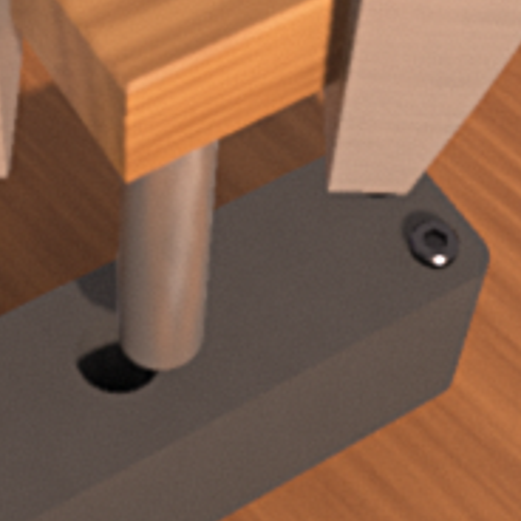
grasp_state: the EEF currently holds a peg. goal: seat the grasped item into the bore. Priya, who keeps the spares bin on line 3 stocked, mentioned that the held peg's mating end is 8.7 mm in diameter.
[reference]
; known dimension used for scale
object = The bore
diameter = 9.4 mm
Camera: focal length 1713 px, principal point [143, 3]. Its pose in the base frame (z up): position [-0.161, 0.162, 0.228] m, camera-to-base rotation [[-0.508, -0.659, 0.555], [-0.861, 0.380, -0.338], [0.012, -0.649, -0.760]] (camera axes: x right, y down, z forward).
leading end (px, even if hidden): [160, 335]
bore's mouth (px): [118, 354]
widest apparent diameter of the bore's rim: 88 px
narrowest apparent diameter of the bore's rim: 78 px
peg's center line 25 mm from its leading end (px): [165, 198]
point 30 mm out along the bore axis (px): [119, 194]
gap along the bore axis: 6.6 mm
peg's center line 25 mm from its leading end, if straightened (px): [165, 198]
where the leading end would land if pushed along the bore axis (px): [159, 366]

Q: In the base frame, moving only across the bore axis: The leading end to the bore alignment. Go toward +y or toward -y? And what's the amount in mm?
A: 2.9 mm +y

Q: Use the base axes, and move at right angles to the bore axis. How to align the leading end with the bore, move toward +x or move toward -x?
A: +x

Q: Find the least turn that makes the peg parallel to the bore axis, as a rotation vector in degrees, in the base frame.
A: [0, 0, 0]

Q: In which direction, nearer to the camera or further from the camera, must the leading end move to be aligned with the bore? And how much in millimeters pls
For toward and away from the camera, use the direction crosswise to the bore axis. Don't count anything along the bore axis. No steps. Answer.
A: 1.4 mm further

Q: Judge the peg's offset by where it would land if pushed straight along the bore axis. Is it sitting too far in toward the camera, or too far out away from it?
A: Too far in toward the camera

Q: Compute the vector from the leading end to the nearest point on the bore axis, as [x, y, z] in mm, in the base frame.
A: [3.4, 2.9, 0.0]
